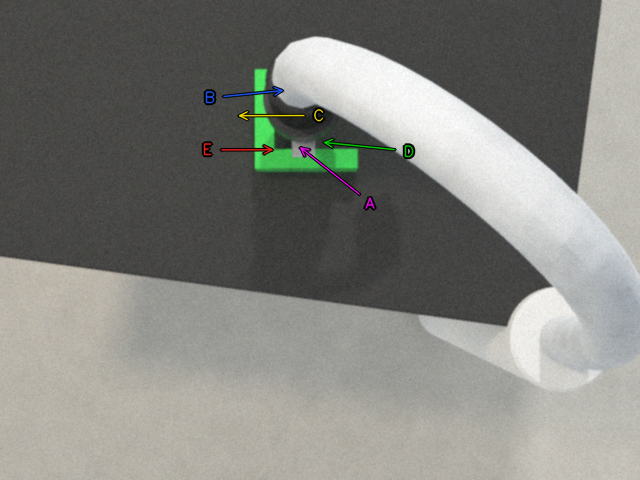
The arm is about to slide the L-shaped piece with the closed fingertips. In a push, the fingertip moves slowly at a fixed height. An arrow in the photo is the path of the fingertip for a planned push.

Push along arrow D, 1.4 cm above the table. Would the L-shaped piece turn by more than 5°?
No.
